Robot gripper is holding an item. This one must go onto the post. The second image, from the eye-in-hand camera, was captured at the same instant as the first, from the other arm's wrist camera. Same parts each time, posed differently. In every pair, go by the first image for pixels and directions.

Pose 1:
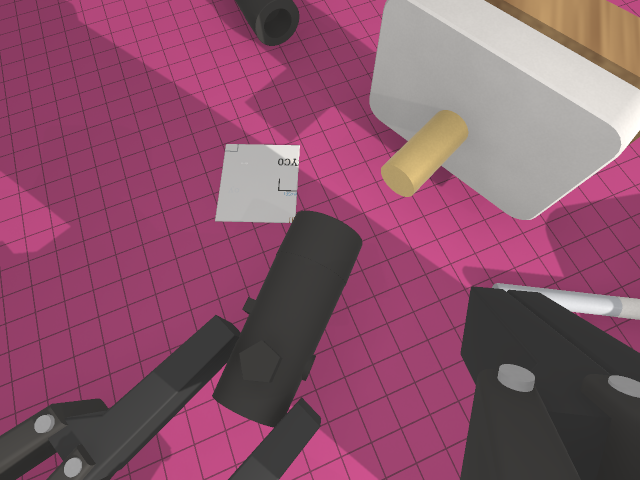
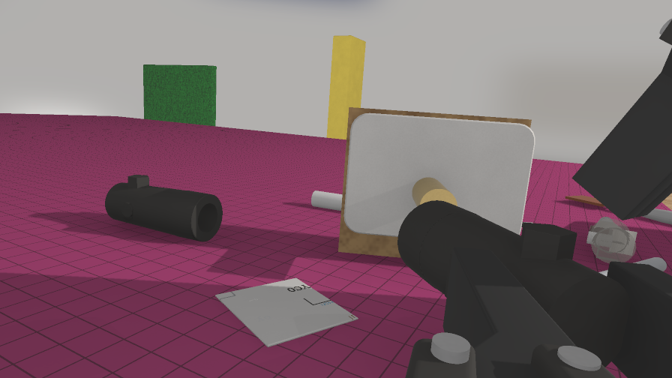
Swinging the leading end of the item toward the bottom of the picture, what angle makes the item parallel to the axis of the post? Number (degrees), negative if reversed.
20
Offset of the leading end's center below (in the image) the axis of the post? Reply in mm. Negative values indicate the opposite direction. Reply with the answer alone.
-5
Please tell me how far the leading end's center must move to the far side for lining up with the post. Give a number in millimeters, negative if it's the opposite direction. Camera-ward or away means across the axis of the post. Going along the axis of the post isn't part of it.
-6
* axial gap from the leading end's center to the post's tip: 31 mm

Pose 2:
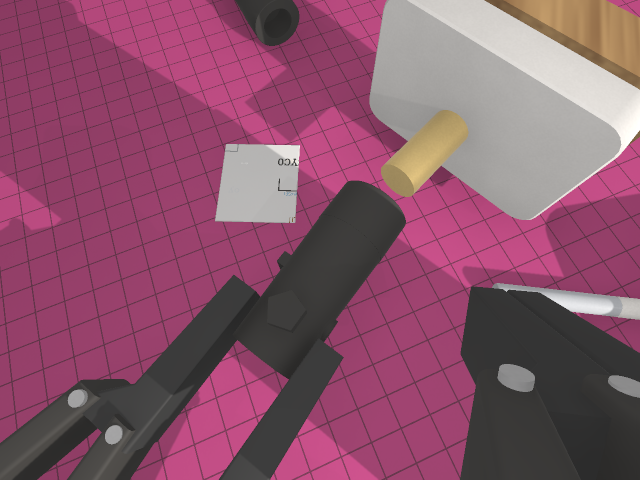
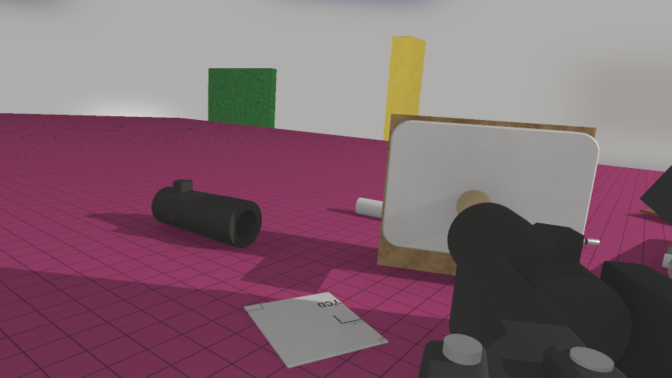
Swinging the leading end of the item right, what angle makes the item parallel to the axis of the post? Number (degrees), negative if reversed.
7
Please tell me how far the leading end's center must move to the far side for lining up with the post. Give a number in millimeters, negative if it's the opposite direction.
-2
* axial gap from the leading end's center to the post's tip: 13 mm

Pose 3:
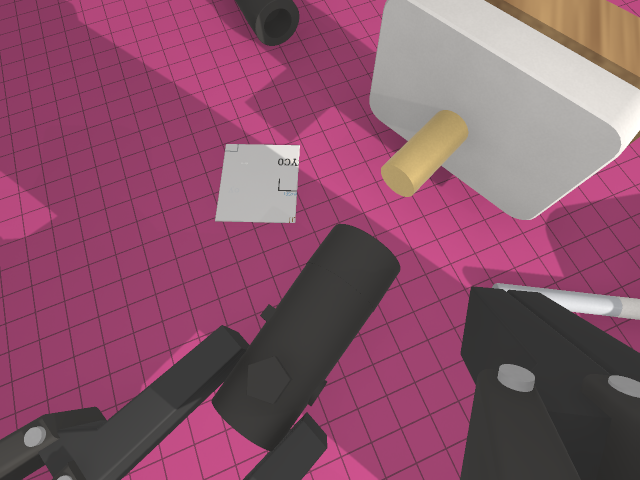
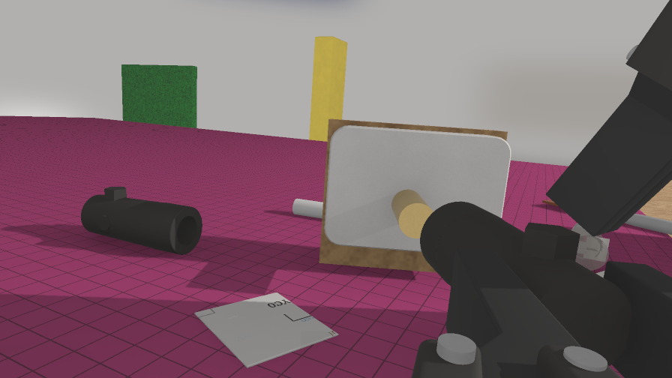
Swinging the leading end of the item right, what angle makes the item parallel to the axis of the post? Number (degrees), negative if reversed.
8
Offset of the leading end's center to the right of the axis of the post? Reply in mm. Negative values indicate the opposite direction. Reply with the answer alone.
9
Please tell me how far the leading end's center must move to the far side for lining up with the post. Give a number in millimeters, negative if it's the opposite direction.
3
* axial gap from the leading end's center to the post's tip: 29 mm

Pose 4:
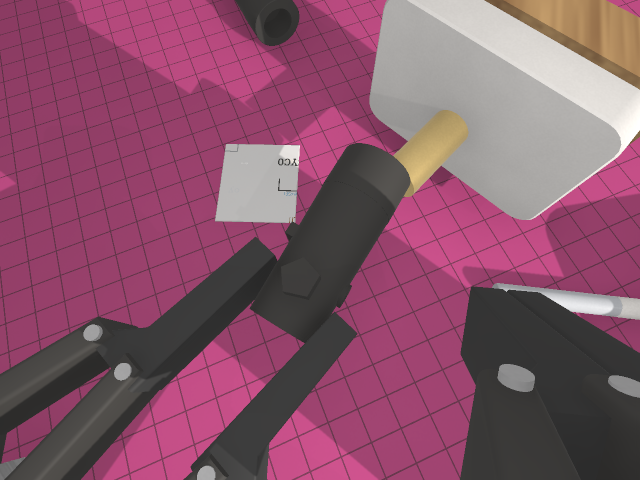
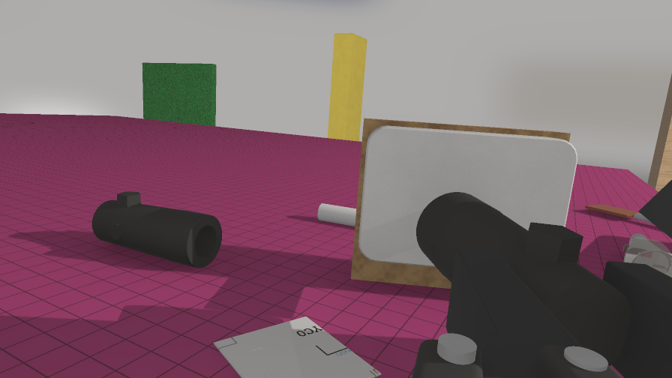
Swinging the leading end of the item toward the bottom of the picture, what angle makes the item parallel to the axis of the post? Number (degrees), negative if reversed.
13
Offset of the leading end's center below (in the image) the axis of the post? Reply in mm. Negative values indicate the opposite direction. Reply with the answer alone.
-9
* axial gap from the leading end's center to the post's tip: 3 mm

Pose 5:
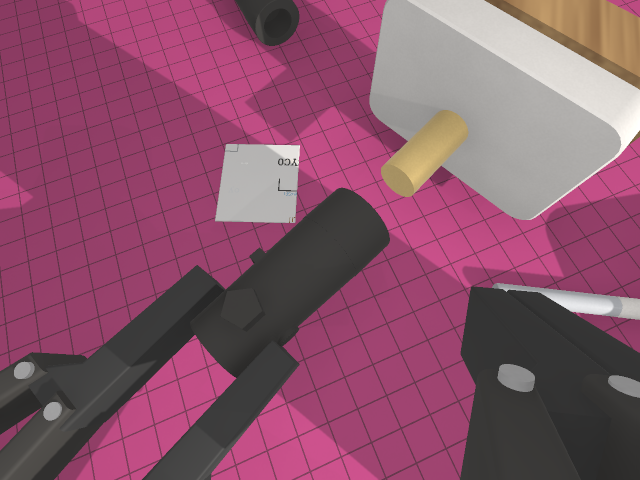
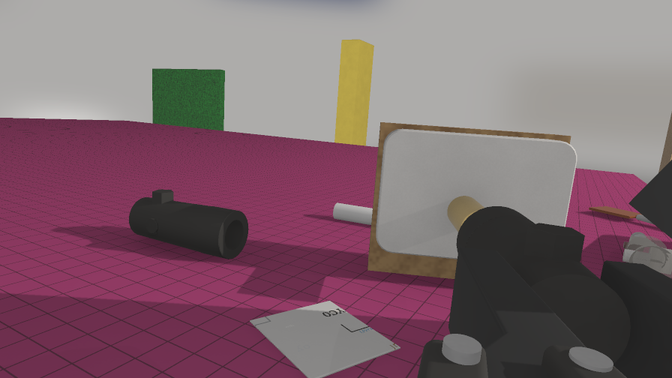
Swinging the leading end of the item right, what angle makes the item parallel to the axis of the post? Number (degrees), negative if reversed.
-3
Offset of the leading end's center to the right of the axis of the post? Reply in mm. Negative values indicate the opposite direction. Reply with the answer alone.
0
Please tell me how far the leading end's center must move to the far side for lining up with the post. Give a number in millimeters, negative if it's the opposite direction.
1
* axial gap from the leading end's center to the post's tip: 21 mm

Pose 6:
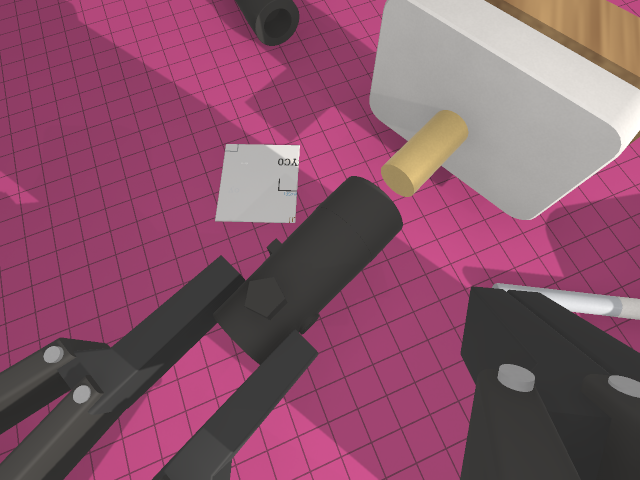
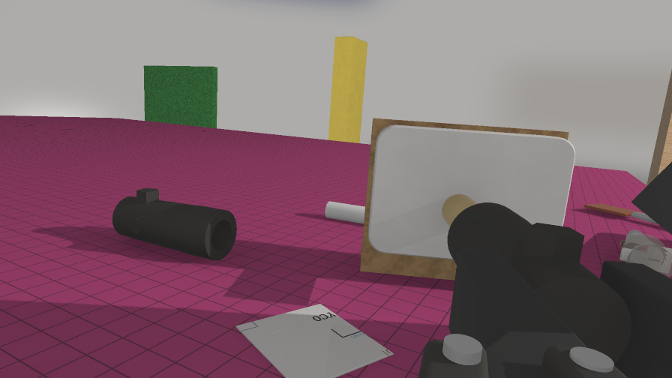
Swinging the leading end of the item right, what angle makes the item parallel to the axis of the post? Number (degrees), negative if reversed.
0
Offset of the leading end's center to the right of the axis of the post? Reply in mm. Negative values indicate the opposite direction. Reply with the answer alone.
0
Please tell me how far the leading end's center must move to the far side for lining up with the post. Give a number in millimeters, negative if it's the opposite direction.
0
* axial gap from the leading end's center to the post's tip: 14 mm
